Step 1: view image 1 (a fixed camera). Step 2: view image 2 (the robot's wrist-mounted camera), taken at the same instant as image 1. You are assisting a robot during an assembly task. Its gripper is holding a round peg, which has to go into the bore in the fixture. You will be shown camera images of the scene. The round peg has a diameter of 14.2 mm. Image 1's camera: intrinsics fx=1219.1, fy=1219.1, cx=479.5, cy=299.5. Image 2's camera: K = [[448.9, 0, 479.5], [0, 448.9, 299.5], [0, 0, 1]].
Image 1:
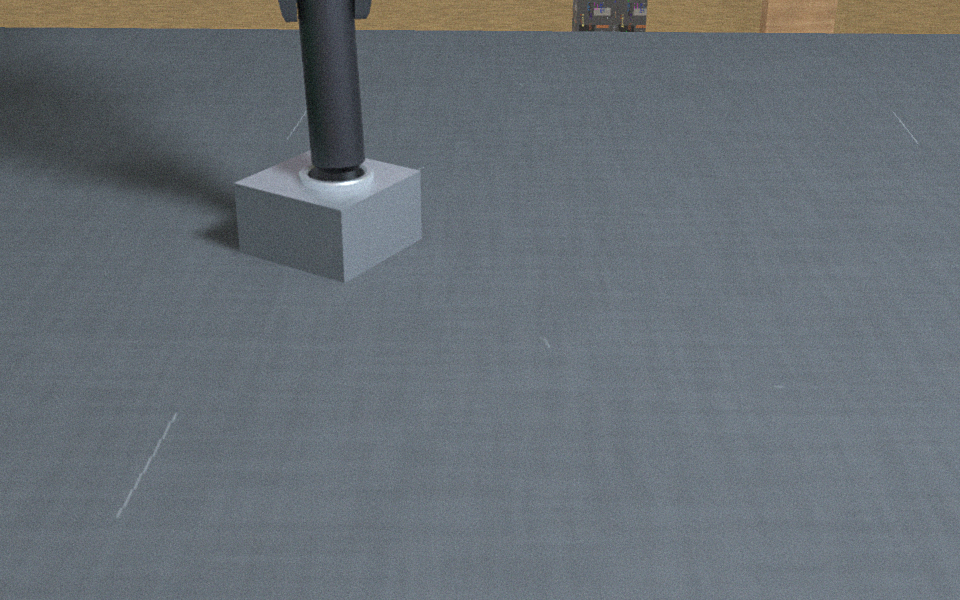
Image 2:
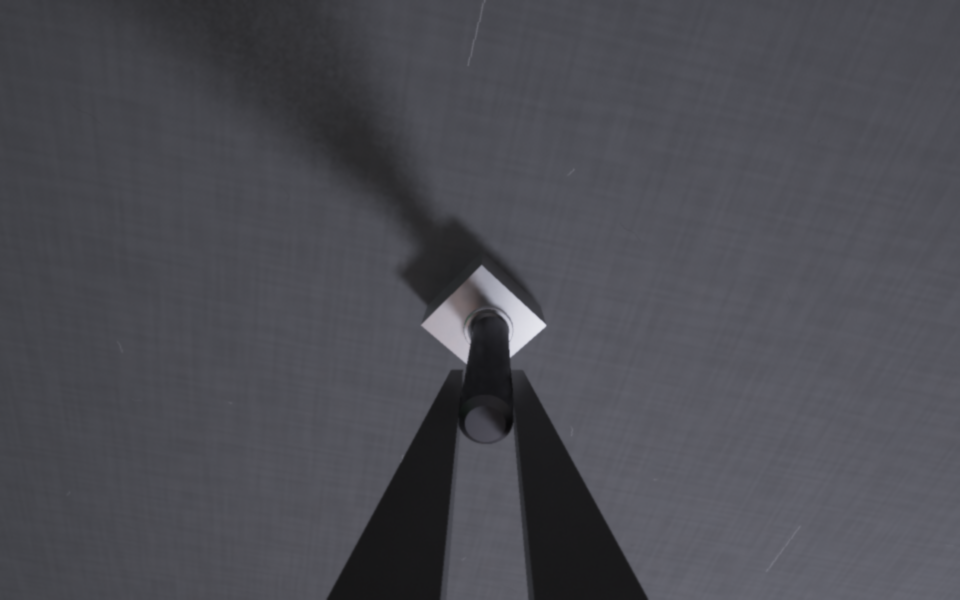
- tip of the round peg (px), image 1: (339, 168)
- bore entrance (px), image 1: (336, 170)
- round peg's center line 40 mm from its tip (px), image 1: (326, 14)
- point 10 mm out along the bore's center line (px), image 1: (334, 134)
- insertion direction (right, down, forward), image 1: [-0.01, 0.90, 0.44]
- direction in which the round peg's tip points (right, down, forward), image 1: [0.04, 0.93, 0.36]
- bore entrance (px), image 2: (488, 331)
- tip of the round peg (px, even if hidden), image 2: (490, 331)
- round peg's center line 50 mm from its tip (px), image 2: (487, 393)
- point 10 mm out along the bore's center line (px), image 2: (488, 342)
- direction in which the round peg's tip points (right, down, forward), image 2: [0.04, -0.28, 0.96]
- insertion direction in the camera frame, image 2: [0.01, -0.37, 0.93]
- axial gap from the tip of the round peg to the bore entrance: 0.6 mm
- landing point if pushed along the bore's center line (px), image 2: (490, 331)
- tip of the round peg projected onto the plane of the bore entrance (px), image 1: (339, 170)
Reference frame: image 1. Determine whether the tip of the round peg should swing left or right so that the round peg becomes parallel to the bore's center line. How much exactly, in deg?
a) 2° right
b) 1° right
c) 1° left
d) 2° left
d
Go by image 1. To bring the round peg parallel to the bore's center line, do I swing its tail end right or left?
right
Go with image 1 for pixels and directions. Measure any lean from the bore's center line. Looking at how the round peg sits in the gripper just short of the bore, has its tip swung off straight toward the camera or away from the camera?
Its tip has swung 5° toward the camera.
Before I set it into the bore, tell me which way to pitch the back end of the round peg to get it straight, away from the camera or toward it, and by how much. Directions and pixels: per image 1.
Toward the camera by 5°
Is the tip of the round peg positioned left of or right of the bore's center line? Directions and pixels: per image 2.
right
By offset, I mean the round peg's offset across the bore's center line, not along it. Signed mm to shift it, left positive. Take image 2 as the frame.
0.8 mm
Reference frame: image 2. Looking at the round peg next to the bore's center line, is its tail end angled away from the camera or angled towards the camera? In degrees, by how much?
towards, 5°
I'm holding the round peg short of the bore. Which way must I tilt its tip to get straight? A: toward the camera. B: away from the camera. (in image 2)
A
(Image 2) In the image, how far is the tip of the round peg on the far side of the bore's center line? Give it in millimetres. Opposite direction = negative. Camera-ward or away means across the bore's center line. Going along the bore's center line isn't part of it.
0.0
